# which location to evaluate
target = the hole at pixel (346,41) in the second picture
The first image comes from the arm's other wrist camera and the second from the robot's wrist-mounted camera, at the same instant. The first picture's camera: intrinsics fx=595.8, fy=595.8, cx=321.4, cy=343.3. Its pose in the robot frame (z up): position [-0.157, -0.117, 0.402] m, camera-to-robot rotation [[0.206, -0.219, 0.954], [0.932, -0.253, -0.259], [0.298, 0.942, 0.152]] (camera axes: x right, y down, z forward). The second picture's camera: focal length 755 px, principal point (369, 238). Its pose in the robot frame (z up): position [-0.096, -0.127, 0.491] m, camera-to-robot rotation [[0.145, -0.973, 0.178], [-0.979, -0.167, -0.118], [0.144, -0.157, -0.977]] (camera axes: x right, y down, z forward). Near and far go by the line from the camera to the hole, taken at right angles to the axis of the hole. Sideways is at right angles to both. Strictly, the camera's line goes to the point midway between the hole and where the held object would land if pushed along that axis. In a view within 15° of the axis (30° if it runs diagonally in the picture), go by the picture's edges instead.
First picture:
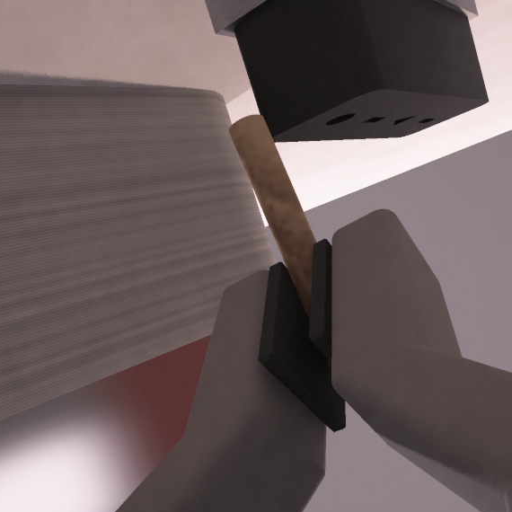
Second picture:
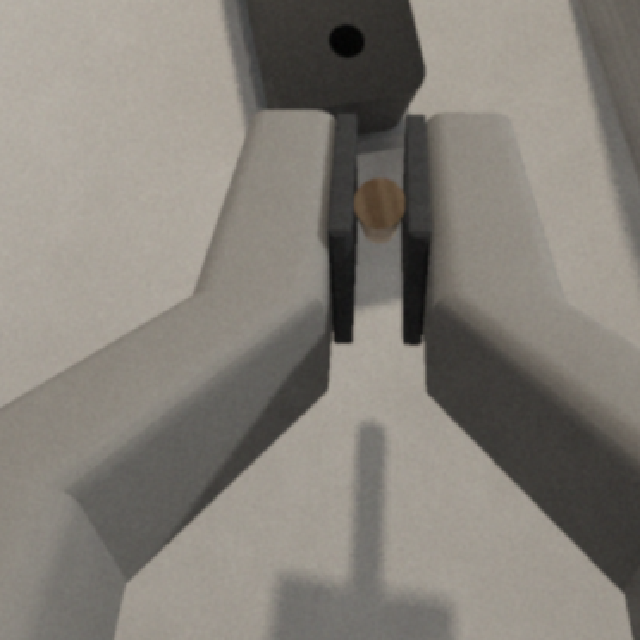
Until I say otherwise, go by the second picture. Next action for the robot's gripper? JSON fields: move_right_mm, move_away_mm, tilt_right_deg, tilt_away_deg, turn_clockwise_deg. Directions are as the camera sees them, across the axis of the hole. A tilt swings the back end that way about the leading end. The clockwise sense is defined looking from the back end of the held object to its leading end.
{"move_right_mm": -16.2, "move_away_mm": 25.0, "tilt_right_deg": 6, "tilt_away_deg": 9, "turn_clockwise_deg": 0}
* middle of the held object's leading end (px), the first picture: (246, 124)
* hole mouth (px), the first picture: (340, 119)
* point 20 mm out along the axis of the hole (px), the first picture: (371, 227)
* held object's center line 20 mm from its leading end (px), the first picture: (302, 256)
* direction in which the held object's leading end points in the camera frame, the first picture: [-0.39, -0.92, 0.01]
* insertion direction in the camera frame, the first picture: [-0.30, -0.94, -0.15]
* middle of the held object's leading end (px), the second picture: (379, 226)
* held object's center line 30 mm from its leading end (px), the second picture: (379, 208)
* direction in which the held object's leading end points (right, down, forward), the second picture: [0.01, 0.05, 1.00]
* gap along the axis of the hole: 1.5 mm
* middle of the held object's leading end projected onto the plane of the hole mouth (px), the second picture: (377, 228)
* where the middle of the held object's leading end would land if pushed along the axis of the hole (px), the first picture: (242, 113)
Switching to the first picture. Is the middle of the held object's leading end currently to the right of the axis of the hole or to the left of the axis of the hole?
left
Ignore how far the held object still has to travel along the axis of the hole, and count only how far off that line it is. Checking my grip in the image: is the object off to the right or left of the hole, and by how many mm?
Left, 14.4 mm
